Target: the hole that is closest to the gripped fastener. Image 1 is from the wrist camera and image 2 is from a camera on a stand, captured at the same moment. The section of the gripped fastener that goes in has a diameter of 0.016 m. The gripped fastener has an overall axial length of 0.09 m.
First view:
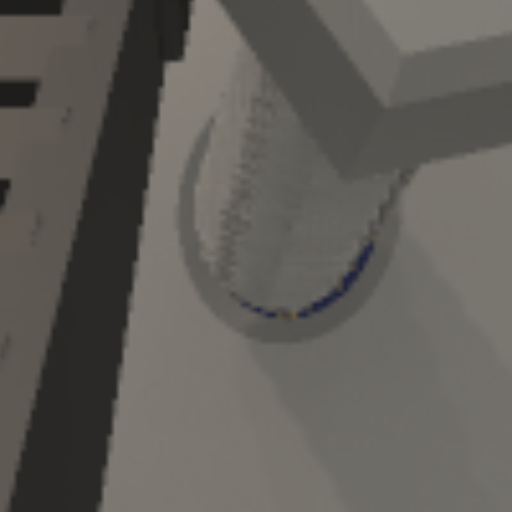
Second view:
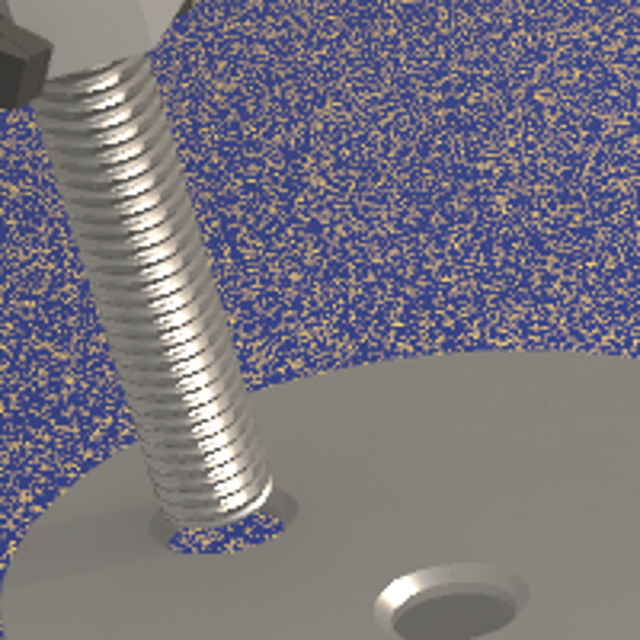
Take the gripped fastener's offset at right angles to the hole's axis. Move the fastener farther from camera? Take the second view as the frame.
No
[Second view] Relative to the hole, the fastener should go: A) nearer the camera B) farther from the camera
A
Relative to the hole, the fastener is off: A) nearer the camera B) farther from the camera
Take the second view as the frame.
B
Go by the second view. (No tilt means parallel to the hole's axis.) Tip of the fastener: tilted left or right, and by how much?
Right by 6.5°
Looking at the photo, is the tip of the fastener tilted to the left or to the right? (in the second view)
To the right.
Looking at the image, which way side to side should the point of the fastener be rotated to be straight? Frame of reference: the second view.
Left
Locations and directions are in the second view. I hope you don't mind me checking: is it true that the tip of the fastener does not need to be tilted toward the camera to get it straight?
No
